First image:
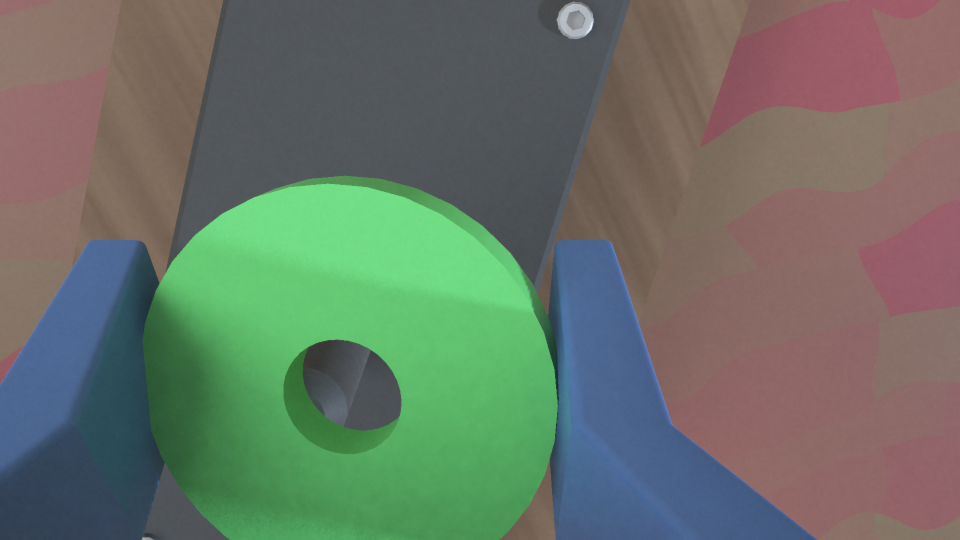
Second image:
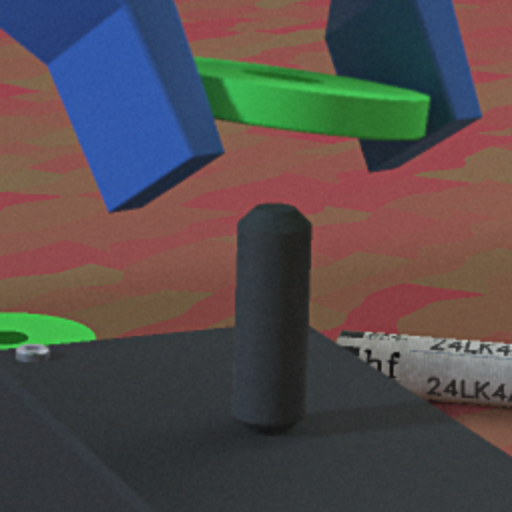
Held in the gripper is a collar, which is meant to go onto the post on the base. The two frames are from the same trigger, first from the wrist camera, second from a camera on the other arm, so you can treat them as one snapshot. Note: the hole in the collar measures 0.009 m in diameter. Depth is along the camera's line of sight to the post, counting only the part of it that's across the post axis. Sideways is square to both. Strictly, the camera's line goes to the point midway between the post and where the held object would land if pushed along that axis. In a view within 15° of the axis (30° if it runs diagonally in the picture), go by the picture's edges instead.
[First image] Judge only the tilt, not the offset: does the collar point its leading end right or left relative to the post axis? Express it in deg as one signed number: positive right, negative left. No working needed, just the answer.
8

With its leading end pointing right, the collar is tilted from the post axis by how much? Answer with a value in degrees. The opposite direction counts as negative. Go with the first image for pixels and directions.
8

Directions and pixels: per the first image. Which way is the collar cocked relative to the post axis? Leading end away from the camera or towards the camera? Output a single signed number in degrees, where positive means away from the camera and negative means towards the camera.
-4

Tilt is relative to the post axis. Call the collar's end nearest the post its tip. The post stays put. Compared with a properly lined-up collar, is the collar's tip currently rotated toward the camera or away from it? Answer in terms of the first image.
The tip is rotated 4° toward the camera.

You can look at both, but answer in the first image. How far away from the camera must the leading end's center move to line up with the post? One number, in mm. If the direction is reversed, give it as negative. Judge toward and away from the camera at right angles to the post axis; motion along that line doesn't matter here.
10.9

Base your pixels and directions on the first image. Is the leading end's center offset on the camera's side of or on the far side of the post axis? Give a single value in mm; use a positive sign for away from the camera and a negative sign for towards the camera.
-10.9
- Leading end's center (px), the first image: (357, 377)
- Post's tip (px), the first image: (300, 416)
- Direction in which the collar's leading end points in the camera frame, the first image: [0.15, -0.24, 0.96]
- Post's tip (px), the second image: (275, 207)
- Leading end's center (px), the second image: (276, 116)
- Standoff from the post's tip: 12.6 mm
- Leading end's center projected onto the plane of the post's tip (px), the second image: (273, 231)
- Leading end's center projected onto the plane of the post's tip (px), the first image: (375, 328)

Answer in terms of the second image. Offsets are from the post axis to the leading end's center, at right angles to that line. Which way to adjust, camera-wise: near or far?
Far.
